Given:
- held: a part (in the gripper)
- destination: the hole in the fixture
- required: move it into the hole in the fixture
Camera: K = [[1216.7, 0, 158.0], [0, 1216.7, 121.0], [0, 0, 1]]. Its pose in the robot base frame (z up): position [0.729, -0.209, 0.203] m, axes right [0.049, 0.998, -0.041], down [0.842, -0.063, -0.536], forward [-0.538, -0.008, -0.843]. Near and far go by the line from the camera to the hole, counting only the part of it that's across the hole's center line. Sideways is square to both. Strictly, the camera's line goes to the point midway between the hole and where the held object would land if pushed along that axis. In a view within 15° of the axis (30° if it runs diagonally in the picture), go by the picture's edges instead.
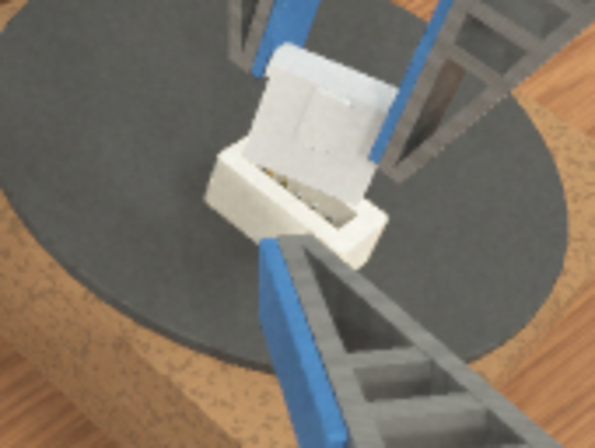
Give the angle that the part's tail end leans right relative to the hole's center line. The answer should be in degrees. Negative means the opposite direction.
0
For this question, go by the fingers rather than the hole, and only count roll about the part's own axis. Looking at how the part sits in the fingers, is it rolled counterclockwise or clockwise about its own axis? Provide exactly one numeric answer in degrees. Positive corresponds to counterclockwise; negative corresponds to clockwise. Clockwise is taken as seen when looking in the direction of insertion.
21
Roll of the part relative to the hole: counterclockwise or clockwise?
counterclockwise
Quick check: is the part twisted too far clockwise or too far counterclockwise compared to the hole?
counterclockwise
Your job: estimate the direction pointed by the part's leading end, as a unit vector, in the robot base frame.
[0.25, -0.27, -0.93]
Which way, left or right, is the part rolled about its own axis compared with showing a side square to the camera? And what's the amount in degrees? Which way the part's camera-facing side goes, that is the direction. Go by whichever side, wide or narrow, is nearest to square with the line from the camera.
1° left
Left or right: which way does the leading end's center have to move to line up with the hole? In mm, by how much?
0.8 mm right
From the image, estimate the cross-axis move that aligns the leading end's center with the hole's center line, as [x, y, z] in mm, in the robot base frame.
[-6.2, 3.5, -2.7]
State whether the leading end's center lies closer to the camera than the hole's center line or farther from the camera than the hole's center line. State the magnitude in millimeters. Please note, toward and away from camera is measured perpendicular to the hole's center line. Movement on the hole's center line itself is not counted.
7.6 mm closer
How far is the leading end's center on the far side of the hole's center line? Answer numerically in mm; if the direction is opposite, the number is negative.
-7.6
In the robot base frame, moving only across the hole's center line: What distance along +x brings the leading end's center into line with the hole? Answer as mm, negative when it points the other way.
-6.2
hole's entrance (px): [302, 186]
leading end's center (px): [303, 172]
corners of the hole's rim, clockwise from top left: [246, 159], [268, 145], [359, 214], [338, 230]
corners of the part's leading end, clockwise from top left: [251, 136], [365, 185], [357, 208], [240, 158]
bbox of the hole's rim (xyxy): [246, 145, 359, 230]
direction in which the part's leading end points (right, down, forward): [-0.22, 0.73, 0.65]
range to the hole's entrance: 18.9 cm
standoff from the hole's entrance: 9.3 mm
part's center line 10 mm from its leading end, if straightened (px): [324, 121]
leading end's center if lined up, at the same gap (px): [320, 143]
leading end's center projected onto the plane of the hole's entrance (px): [285, 215]
